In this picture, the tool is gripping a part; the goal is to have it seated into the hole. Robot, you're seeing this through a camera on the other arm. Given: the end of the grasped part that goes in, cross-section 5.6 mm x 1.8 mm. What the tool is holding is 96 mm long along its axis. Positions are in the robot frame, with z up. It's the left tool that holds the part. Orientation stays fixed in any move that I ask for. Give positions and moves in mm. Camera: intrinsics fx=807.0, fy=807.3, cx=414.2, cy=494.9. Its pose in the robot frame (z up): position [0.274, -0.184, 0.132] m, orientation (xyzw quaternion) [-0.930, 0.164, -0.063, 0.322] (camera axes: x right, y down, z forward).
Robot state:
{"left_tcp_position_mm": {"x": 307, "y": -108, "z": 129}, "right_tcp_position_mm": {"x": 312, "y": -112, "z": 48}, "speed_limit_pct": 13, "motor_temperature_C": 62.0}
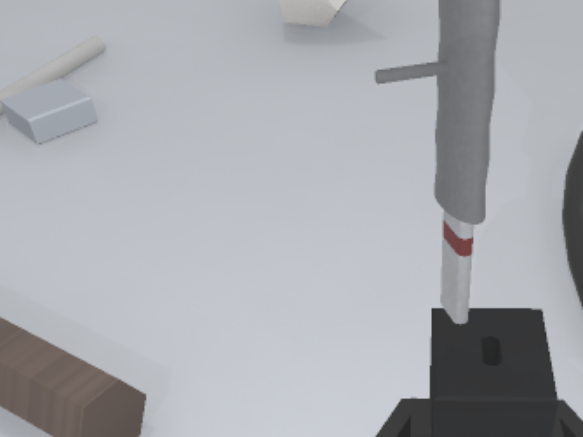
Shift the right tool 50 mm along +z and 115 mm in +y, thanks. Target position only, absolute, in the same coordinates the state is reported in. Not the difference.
{"x": 312, "y": 3, "z": 98}
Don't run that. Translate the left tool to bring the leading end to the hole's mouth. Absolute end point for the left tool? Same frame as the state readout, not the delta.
{"x": 312, "y": -110, "z": 123}
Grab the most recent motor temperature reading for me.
62.0 C
